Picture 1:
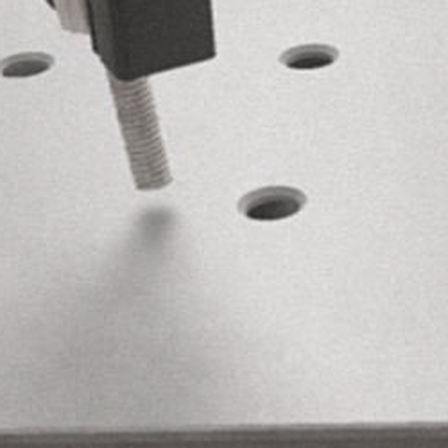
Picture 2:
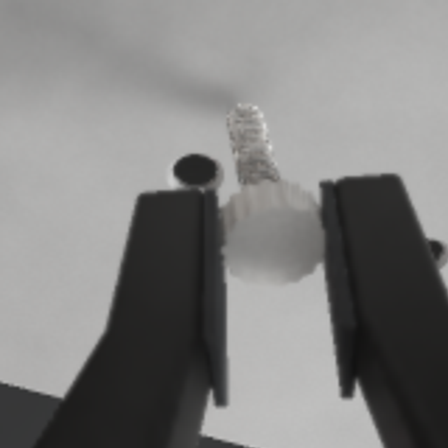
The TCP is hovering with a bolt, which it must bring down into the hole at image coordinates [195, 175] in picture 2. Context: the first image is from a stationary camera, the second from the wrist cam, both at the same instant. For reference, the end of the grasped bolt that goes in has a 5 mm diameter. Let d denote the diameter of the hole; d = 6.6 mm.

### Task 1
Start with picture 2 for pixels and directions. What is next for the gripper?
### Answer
Tilt the bolt's back end 5.7 degrees left and 3.9 degrees away from the camera, pivoting on its tip. Shift the bolt 6.9 mm left and 12.0 mm away from the camera. Then push it straight in.
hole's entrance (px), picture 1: (271, 202)
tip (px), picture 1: (154, 182)
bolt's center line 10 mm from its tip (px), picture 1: (135, 105)
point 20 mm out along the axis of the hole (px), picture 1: (254, 49)
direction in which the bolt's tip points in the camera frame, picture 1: [0.16, 0.90, 0.40]
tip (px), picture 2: (244, 119)
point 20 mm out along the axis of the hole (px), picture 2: (193, 277)
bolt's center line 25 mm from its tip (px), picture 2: (273, 241)
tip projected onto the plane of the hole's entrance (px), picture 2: (244, 107)
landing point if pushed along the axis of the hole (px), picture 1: (157, 201)
